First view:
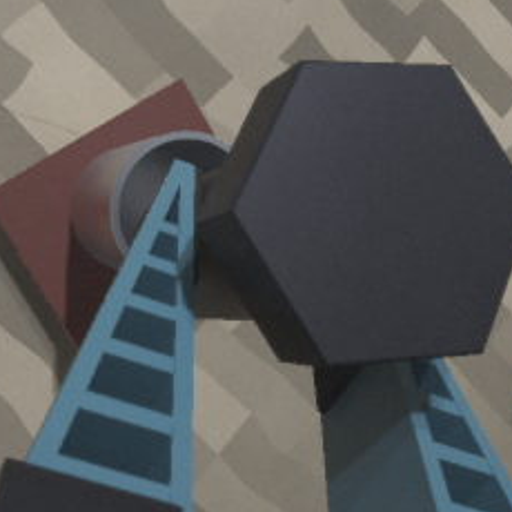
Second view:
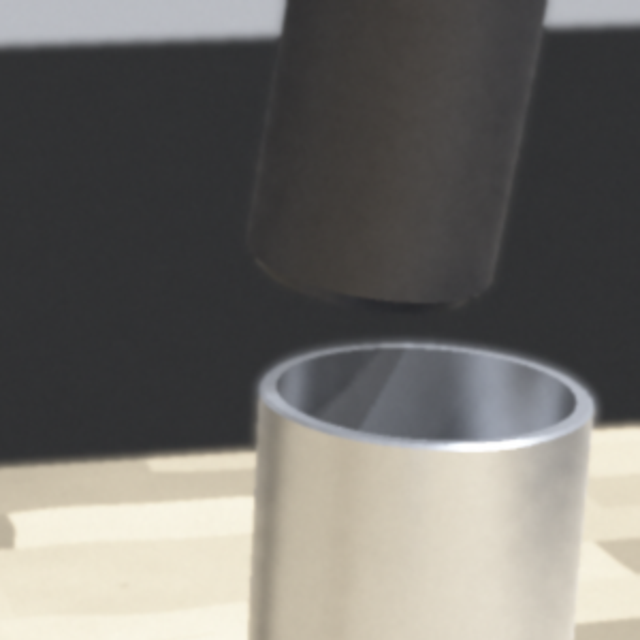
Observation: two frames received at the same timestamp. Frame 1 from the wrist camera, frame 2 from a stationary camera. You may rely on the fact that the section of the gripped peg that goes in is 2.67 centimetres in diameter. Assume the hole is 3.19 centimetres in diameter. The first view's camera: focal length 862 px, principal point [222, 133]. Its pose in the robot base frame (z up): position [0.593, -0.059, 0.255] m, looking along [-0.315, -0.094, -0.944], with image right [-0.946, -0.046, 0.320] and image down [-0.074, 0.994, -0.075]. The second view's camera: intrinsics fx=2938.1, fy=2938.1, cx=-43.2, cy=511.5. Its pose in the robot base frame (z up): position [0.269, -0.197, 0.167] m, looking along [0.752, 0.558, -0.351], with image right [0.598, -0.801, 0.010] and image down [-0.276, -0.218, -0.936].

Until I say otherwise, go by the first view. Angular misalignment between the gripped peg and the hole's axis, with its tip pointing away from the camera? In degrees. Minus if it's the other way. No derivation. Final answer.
2
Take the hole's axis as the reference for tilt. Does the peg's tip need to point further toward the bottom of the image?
No
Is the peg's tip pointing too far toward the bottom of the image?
Yes
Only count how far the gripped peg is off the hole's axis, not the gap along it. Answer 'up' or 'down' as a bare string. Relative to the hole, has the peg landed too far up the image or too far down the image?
down
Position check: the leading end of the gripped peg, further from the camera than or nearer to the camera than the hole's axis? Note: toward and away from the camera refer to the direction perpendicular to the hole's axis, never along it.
nearer
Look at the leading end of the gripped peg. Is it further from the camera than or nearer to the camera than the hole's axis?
nearer
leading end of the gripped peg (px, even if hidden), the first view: [190, 254]
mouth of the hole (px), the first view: [188, 209]
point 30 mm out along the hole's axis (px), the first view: [233, 211]
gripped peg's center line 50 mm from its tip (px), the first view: [277, 233]
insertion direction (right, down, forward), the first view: [-0.32, 0.07, 0.94]
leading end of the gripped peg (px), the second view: [365, 276]
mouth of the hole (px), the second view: [425, 391]
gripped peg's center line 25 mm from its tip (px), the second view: [406, 51]
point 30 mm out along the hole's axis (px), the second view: [444, 116]
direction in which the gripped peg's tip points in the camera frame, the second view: [-0.12, 0.91, 0.40]
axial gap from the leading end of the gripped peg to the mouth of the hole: 10.7 mm
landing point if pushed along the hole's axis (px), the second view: [359, 370]
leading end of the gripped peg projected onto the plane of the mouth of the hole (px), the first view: [177, 251]
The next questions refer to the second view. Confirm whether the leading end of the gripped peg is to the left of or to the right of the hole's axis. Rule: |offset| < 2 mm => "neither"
left
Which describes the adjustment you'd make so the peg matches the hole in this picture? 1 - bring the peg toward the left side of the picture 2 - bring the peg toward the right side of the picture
2
